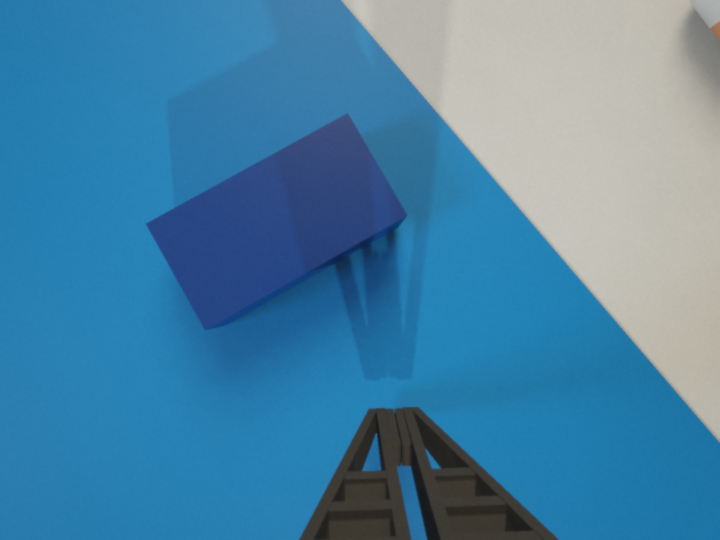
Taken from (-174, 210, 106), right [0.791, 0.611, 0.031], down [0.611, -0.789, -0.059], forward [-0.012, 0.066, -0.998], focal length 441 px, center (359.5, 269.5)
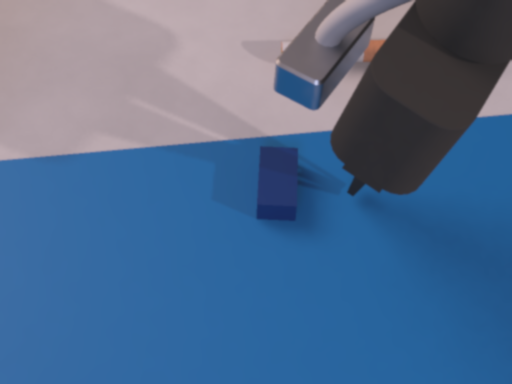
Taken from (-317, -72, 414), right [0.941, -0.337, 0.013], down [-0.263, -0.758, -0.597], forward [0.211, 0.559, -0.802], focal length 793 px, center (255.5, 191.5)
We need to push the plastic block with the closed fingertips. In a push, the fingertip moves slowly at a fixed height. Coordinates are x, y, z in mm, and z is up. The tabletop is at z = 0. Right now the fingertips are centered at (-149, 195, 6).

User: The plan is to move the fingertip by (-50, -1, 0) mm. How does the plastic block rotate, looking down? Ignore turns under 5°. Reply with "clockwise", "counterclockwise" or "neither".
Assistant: clockwise

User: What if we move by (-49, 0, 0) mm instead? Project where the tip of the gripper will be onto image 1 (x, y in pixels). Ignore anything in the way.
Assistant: (220, 283)
